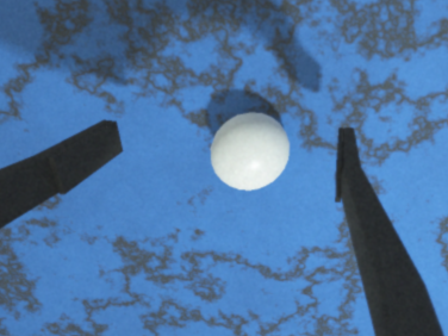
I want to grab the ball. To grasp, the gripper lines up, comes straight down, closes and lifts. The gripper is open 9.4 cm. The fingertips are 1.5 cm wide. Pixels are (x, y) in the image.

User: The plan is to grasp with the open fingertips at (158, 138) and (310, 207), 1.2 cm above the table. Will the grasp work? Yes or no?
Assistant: No
